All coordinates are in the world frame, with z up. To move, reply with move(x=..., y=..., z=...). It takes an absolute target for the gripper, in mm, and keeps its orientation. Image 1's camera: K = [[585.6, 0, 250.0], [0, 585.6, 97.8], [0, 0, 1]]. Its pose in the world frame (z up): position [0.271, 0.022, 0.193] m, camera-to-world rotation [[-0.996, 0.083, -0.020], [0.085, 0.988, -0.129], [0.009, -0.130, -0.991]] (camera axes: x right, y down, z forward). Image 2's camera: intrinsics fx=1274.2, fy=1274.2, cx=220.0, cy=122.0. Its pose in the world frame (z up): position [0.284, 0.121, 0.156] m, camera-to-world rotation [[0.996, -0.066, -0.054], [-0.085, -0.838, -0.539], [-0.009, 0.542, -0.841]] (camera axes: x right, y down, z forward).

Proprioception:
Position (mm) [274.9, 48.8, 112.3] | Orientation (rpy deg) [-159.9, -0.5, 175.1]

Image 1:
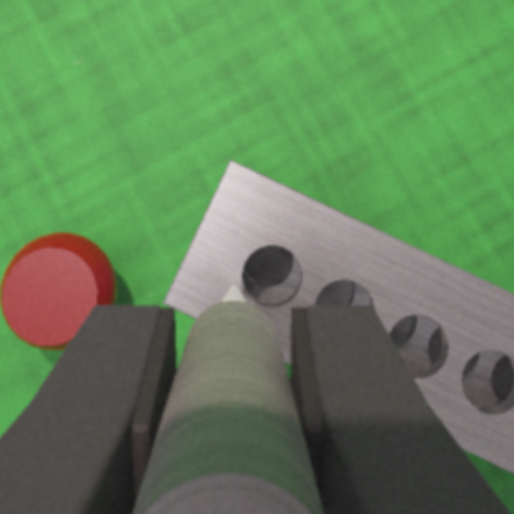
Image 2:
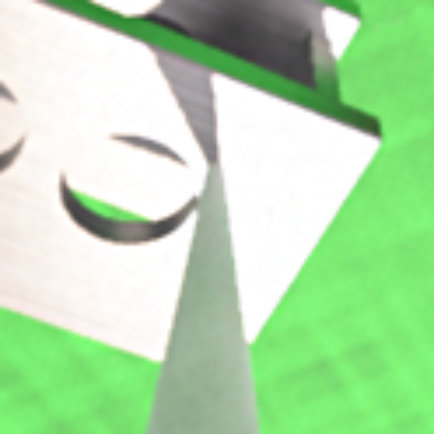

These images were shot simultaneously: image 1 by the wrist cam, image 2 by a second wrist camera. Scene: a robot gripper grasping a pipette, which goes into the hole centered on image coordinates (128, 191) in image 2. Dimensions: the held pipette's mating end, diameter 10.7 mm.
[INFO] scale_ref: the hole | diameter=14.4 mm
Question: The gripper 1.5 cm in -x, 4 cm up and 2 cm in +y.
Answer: move(x=259.9, y=68.8, z=152.3)
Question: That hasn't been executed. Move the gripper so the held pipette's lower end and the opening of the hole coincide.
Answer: move(x=265.8, y=46.5, z=111.6)
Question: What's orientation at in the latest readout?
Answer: [-159.9, -0.5, 175.1]
